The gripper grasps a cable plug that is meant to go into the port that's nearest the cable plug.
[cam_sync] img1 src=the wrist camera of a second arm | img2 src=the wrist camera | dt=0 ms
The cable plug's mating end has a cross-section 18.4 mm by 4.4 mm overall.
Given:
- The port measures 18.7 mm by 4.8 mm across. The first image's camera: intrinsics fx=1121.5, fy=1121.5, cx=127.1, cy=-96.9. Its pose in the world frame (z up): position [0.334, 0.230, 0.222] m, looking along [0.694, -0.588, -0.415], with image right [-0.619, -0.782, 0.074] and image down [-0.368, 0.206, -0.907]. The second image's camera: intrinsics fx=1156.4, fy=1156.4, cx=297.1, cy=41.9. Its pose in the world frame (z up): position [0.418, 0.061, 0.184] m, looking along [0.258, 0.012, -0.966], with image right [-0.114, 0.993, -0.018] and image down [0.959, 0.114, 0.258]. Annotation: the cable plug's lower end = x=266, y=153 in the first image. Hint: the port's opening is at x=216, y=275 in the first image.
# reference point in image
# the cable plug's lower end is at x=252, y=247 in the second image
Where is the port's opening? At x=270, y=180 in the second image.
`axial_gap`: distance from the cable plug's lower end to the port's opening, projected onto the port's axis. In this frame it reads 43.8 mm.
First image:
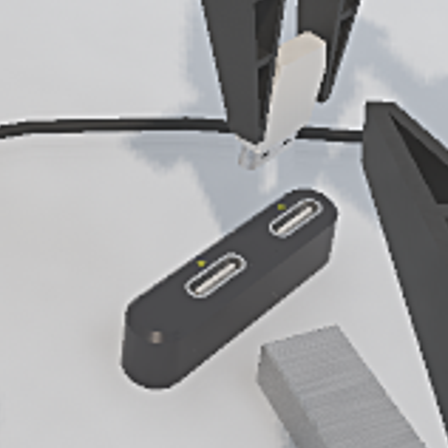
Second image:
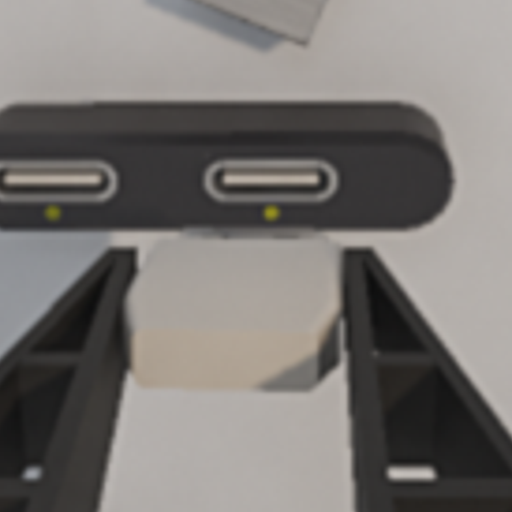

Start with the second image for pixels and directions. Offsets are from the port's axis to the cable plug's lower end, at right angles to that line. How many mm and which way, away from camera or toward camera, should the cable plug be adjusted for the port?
9.1 mm away from the camera.

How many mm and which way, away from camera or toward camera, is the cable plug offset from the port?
9.1 mm toward the camera.

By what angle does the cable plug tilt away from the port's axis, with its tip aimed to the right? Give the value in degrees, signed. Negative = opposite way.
2

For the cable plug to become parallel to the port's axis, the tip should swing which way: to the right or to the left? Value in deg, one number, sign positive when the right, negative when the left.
-2

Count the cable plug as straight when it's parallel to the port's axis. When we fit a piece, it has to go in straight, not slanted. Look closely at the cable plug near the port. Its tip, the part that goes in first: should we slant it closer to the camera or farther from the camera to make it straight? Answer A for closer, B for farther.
A

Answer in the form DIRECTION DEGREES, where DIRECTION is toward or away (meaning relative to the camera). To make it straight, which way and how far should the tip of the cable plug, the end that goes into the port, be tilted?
toward 5
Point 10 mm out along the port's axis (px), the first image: x=220, y=244
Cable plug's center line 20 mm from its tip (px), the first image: x=285, y=85
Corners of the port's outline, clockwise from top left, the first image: x=185, y=287, x=231, y=253, x=246, y=263, x=199, y=297
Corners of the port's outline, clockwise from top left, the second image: x=210, y=166, x=330, y=166, x=330, y=195, x=211, y=195
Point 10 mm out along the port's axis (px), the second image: x=268, y=206
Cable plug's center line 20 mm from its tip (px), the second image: x=236, y=315
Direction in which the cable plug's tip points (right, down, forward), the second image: [0.04, -0.16, 0.99]
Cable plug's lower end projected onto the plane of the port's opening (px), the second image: x=268, y=124
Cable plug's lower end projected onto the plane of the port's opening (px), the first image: x=244, y=294
